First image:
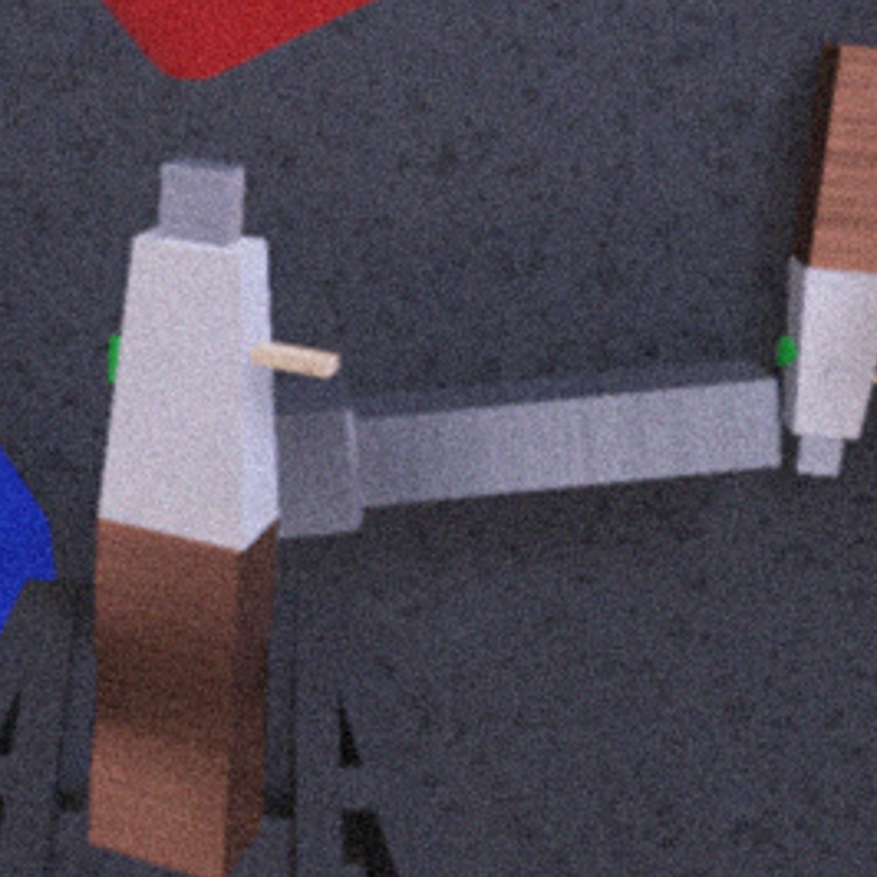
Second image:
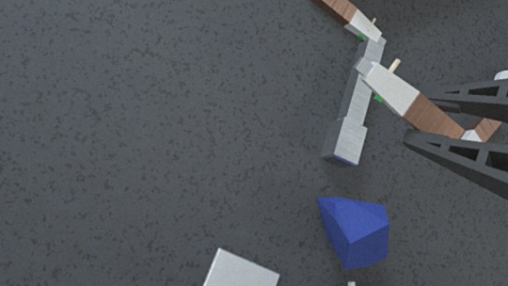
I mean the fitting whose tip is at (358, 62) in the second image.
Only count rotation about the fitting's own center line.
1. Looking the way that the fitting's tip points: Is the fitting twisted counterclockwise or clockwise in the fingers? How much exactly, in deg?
23° counterclockwise
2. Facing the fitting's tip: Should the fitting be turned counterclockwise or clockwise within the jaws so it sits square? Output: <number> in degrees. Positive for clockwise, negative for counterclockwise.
-23
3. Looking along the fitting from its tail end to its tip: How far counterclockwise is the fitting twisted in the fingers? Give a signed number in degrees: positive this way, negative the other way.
23
